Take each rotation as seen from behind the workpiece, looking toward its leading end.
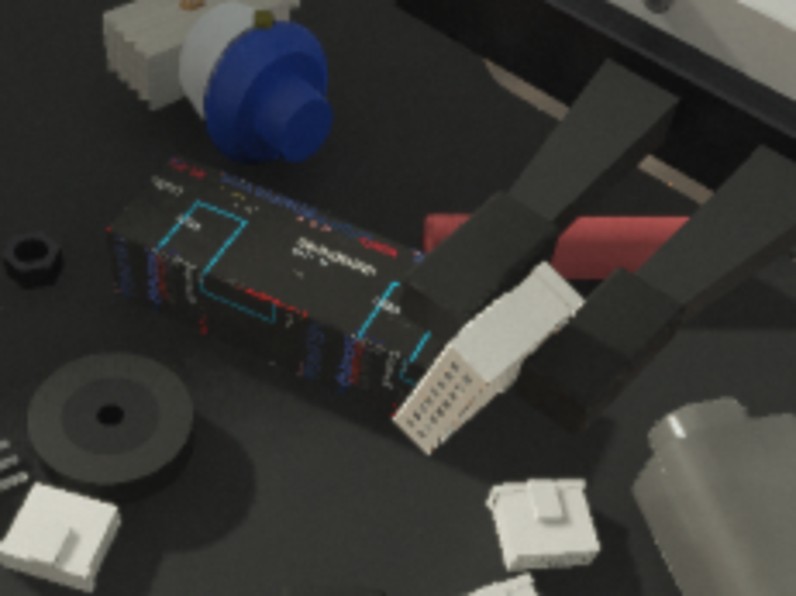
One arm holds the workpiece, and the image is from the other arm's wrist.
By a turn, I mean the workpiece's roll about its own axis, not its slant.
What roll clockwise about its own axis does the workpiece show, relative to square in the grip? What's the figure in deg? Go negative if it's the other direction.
-15
